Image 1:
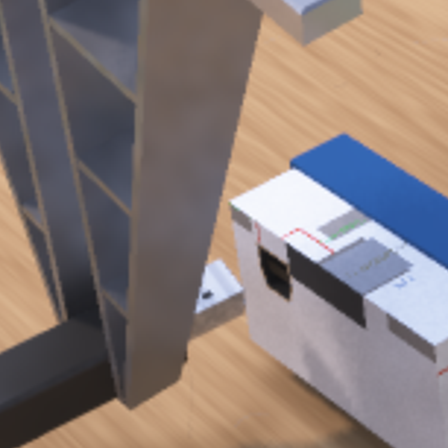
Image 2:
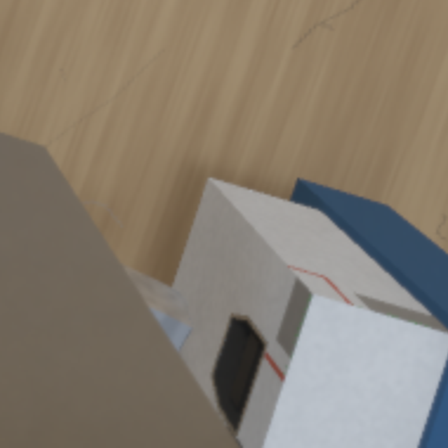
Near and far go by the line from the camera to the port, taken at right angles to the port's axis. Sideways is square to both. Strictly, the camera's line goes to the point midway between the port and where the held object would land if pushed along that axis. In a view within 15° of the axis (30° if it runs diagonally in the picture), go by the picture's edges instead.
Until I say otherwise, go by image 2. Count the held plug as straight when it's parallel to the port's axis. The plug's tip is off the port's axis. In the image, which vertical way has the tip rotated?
Down

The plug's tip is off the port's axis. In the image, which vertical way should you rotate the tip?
Up

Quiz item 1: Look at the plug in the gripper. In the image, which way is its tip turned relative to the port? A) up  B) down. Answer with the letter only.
B

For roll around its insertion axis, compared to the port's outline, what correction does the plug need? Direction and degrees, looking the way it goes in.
Counterclockwise 11.8°

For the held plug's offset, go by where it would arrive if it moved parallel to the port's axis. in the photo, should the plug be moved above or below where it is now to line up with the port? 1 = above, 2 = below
2

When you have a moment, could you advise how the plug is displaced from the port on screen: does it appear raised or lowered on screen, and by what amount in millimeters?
Raised, 0.9 mm

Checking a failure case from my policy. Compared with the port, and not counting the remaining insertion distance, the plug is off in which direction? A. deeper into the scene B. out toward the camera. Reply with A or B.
B

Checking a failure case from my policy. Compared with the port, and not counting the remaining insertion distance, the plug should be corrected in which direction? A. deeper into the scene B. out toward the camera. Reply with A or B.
A

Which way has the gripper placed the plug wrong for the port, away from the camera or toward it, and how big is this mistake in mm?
Toward the camera, 0.9 mm.
